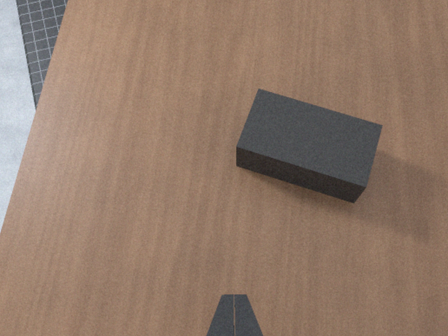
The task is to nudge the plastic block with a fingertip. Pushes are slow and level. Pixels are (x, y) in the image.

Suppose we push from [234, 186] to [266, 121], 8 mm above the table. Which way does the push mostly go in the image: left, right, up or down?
up

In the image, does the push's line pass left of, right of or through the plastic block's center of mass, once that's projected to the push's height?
Left of it

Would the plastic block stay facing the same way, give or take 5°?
No.
